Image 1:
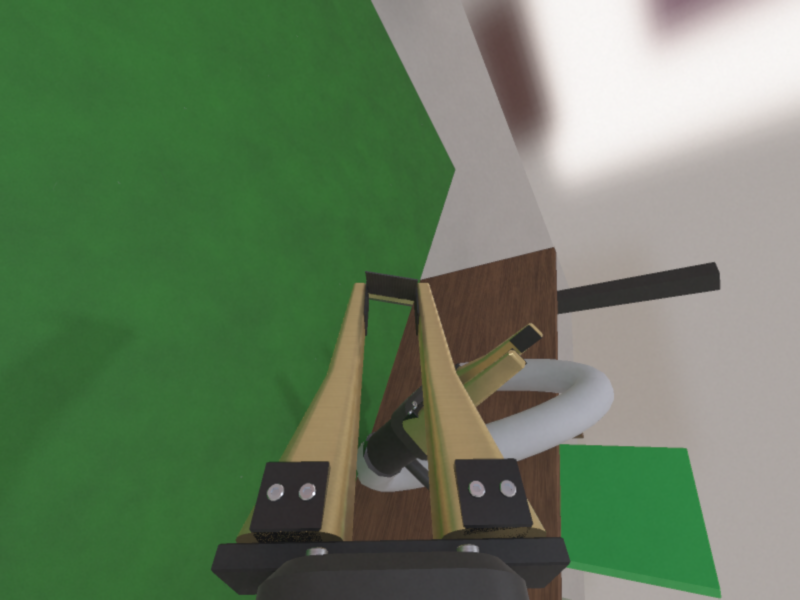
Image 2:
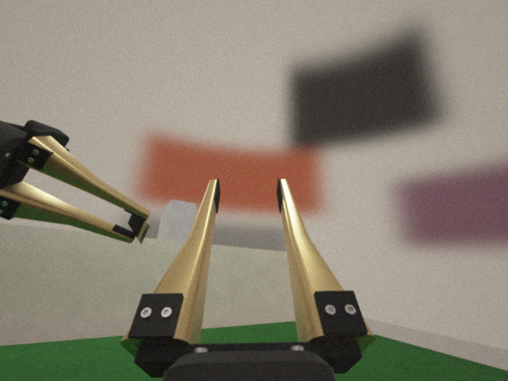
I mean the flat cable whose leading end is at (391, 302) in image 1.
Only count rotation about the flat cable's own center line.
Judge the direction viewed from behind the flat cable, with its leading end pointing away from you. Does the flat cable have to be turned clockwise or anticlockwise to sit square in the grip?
Anticlockwise
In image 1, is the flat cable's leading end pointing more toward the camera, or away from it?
Away
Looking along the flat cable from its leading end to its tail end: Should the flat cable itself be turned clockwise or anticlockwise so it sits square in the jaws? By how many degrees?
Clockwise, 10°
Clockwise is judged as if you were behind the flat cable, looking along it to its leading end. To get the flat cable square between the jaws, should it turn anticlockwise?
Yes
